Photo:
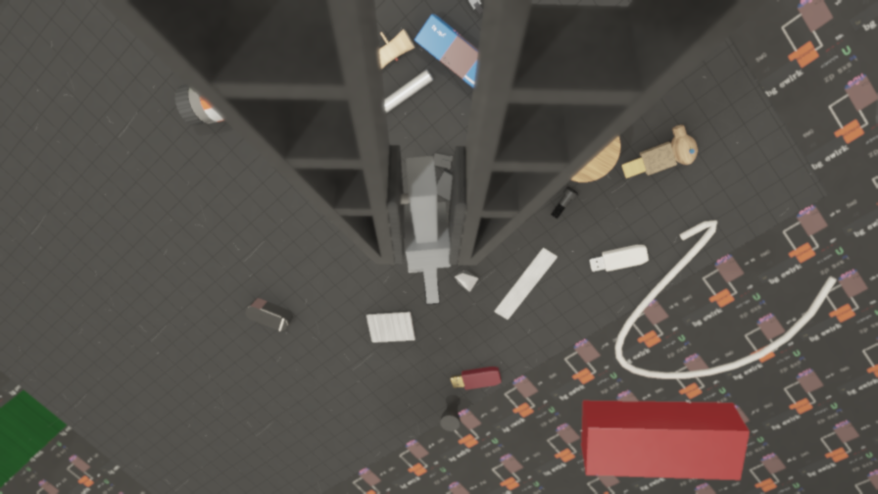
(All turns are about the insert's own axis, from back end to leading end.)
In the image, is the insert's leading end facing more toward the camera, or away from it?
away
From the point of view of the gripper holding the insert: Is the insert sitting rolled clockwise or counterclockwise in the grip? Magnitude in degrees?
5.1° counterclockwise
